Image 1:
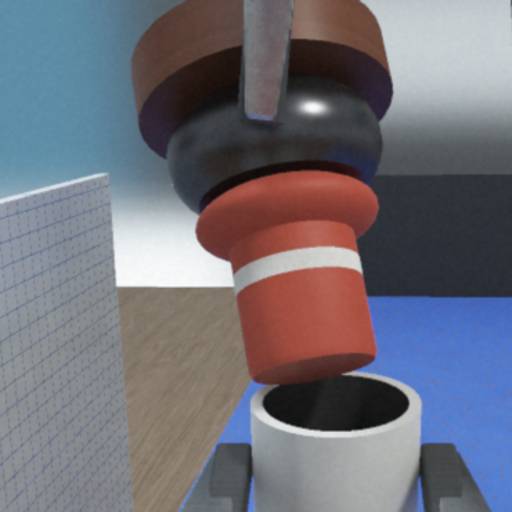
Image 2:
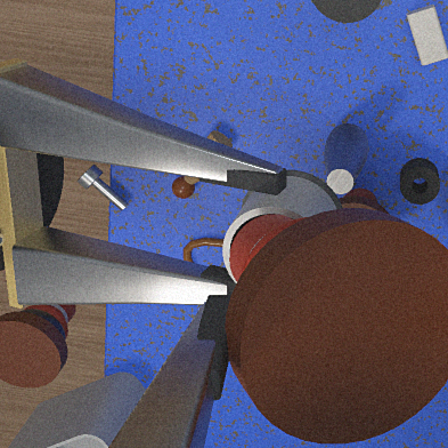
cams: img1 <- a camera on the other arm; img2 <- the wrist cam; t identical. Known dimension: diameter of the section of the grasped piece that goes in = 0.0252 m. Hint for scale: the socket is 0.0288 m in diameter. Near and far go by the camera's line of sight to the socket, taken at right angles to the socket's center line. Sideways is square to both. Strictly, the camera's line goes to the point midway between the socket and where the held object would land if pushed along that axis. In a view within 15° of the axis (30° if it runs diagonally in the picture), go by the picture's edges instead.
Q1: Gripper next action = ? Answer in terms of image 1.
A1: Tilt the grasped piece's tail end 10.1 deg right and 31.6 deg towards the camera, pivoting on its tip. Move the grasped piece 4.1 mm right. Then guide it straight in.
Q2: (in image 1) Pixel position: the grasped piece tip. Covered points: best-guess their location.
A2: [314, 369]
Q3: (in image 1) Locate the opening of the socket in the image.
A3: [335, 401]
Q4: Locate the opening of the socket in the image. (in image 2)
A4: [274, 256]
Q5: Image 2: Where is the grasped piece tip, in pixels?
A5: [269, 253]
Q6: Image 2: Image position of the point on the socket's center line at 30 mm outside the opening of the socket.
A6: [251, 305]
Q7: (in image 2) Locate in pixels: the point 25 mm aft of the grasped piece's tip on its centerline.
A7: [298, 279]
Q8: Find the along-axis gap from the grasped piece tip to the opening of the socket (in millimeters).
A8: 6.7
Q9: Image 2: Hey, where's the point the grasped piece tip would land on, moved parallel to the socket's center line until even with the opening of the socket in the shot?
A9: [273, 244]
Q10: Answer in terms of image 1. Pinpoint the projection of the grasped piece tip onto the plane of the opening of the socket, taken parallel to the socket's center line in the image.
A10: [314, 401]
